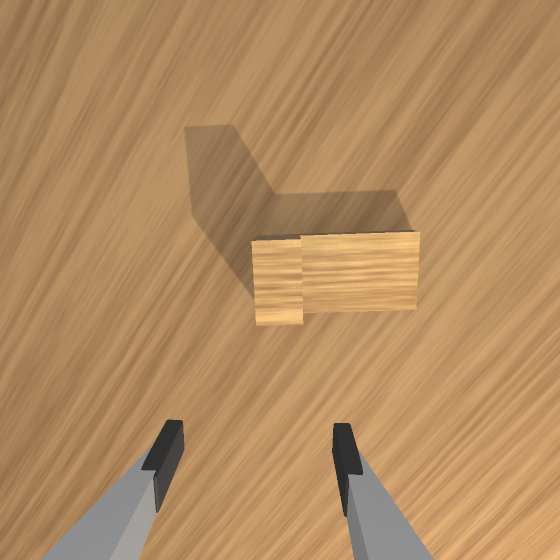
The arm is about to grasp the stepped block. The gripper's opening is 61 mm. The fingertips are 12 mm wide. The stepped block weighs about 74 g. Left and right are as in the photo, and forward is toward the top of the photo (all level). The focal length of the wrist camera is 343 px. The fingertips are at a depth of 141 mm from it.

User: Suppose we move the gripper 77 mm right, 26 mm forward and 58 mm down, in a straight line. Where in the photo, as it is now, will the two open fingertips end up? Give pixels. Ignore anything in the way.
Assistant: (348, 327) and (459, 329)

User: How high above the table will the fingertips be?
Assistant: 62 mm

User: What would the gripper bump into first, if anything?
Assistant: Nothing

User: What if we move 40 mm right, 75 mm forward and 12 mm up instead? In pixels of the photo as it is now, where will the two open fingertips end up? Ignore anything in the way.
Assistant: (281, 260) and (469, 262)

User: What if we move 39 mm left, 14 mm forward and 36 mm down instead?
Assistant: (125, 363) and (246, 365)

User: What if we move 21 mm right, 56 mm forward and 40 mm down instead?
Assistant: (244, 280) and (369, 282)

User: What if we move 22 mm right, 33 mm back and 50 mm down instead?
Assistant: (250, 427) and (357, 429)

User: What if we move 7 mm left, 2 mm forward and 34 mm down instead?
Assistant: (188, 386) and (308, 388)

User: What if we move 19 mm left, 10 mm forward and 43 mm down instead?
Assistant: (170, 364) and (286, 366)

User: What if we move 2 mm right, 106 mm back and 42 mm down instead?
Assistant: (219, 543) and (321, 546)

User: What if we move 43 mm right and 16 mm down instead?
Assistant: (288, 411) and (422, 414)
